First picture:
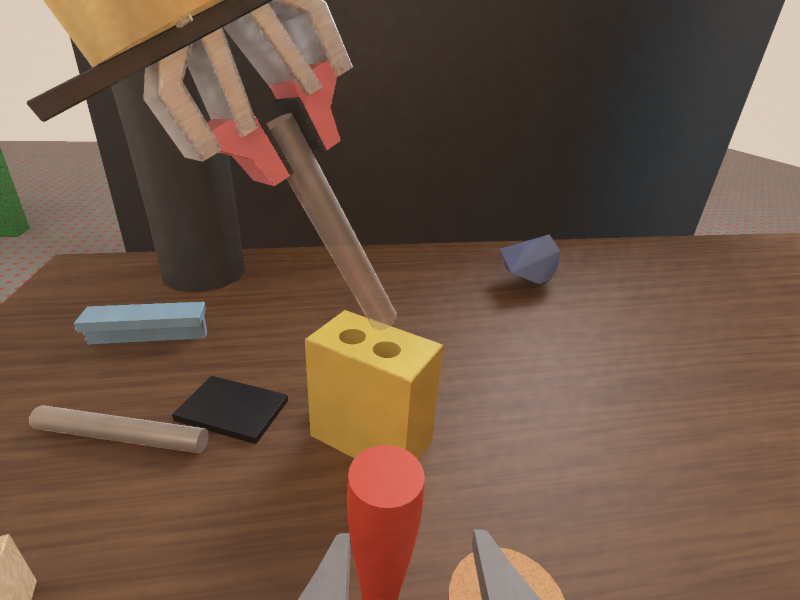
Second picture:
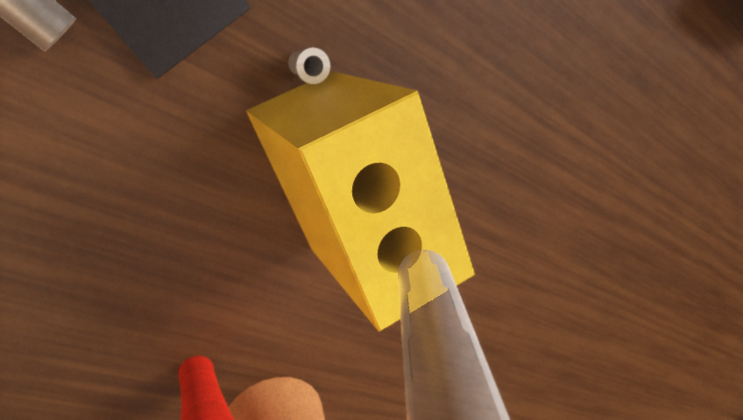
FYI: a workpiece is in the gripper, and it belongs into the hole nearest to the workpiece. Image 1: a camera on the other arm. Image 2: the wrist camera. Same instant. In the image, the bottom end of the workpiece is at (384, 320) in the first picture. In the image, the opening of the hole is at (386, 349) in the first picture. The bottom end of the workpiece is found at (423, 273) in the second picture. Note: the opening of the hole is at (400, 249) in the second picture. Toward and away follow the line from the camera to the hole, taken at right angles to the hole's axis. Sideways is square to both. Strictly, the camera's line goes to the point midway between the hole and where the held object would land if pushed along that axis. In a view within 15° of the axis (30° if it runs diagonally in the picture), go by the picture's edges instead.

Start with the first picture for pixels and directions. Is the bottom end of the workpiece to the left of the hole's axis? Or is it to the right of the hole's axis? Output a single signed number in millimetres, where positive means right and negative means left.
-1.7
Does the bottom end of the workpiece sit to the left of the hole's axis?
Yes
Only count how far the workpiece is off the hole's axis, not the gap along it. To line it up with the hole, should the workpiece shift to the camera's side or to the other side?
the other side
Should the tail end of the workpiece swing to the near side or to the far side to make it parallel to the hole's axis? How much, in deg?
Far side, 9.3 degrees
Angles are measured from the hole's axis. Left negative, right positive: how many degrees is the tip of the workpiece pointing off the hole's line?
24.4°
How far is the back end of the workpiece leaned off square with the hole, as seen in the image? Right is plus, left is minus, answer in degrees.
-24.4°
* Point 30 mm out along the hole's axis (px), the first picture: (389, 299)
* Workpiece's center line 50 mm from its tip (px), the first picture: (340, 240)
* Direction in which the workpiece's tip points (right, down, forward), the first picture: [0.39, 0.73, 0.57]
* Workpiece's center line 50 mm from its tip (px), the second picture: (442, 358)
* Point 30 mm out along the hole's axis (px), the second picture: (452, 293)
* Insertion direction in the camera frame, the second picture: [-0.40, -0.31, 0.86]
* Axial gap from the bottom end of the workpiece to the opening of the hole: 18.1 mm
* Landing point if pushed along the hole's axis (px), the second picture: (394, 249)
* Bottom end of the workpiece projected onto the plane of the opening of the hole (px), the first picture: (383, 350)
